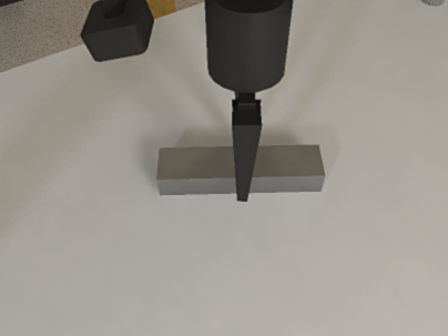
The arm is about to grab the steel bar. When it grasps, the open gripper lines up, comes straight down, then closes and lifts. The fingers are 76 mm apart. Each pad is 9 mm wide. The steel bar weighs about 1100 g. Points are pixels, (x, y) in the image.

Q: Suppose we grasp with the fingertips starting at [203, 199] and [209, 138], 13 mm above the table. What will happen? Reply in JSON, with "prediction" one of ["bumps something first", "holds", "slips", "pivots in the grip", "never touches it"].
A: {"prediction": "pivots in the grip"}
